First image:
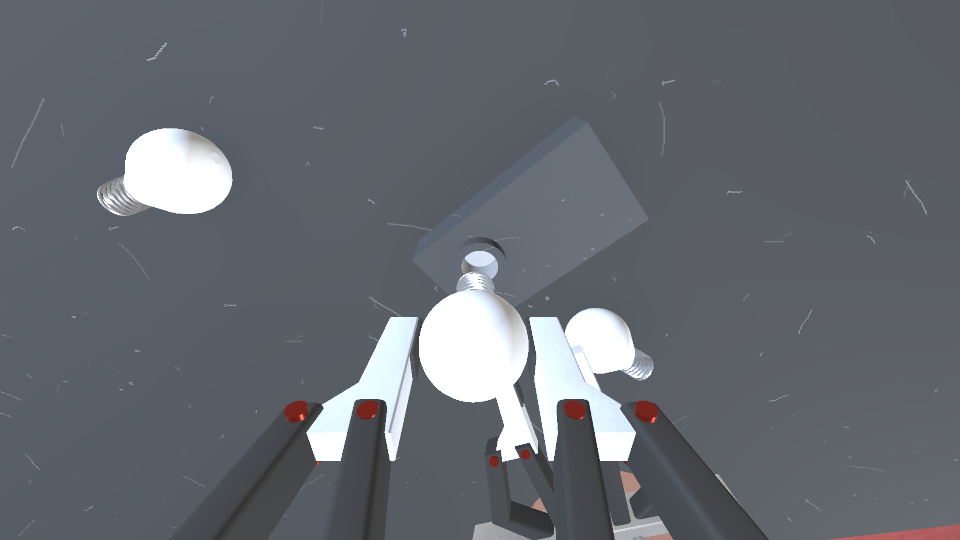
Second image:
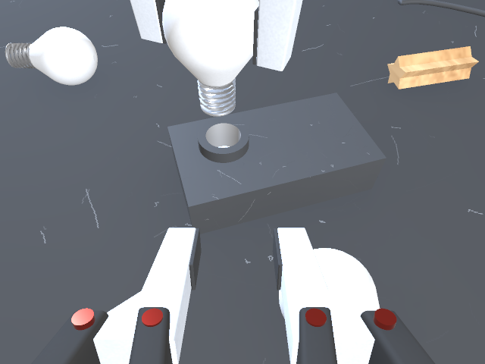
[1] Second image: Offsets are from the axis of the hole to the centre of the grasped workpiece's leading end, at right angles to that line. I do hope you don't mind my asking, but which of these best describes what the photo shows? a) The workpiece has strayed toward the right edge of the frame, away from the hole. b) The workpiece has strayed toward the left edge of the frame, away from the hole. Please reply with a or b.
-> b

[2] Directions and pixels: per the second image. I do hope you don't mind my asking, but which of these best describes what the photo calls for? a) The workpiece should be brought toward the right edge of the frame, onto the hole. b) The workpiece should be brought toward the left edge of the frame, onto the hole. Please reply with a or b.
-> a
